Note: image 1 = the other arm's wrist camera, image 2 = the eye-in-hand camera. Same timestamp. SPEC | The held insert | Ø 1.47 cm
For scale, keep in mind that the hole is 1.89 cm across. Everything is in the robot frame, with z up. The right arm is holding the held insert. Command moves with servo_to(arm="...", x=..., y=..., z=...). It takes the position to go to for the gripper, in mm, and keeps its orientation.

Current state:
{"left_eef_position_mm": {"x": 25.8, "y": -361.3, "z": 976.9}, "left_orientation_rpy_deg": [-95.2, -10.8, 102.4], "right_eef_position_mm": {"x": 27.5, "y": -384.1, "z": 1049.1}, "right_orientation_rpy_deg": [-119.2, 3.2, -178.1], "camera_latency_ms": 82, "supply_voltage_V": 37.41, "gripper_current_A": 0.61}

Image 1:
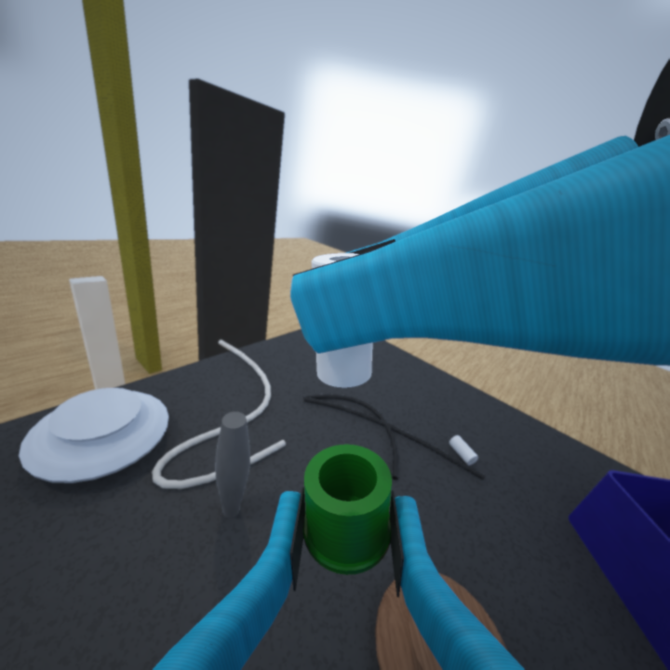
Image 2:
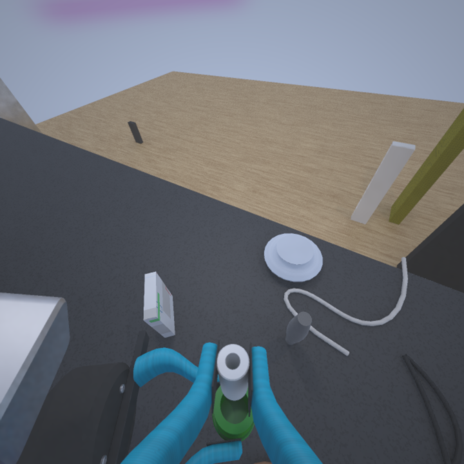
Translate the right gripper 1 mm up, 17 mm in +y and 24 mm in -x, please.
servo_to(arm="right", x=3.5, y=-367.1, z=1050.1)
